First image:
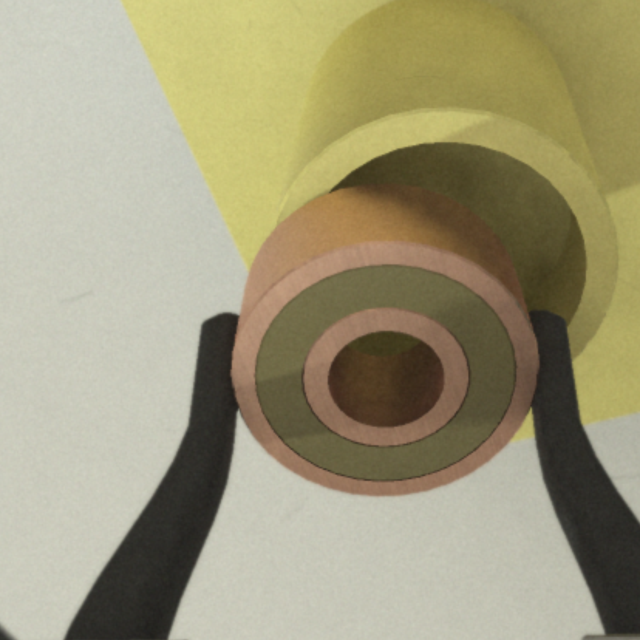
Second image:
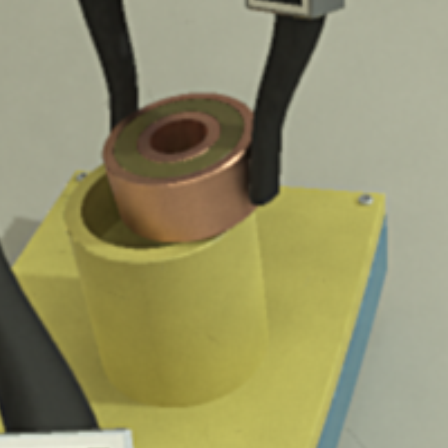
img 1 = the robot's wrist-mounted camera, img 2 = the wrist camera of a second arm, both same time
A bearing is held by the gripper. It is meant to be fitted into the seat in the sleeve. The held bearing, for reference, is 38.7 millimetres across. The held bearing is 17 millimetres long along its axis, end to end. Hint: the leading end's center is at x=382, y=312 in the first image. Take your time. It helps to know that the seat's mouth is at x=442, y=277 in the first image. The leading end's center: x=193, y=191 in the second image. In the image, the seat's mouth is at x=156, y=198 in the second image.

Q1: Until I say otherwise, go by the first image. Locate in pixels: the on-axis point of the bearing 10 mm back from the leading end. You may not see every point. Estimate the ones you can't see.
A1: x=384, y=350
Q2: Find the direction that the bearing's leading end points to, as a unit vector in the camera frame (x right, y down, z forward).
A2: [-0.04, -0.54, 0.84]
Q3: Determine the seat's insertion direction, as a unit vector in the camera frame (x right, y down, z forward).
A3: [0.01, -0.57, 0.82]
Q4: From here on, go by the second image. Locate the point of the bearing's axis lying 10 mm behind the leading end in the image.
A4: x=184, y=159
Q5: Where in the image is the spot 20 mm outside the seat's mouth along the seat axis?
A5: x=143, y=133
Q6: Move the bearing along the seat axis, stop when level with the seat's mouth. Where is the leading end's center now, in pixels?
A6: x=193, y=196
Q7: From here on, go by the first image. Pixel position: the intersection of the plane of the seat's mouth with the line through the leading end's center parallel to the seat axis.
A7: x=382, y=307
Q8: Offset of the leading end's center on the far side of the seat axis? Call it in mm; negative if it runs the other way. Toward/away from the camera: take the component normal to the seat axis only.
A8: 5
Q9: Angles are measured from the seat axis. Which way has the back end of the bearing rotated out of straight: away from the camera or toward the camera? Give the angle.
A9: Toward the camera, 2°
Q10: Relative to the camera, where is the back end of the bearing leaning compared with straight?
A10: Toward the camera
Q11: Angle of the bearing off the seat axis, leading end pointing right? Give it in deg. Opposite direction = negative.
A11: -3
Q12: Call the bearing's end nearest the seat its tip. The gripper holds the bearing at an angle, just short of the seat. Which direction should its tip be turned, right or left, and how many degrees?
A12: Right, 3 degrees
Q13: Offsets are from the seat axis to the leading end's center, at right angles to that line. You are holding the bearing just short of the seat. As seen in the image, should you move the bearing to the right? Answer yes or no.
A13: Yes
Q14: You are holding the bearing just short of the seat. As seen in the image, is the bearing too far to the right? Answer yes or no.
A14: No
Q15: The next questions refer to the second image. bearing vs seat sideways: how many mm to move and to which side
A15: 9 mm, left
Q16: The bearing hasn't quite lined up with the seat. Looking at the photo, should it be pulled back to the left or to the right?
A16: It should be pulled back to the left.
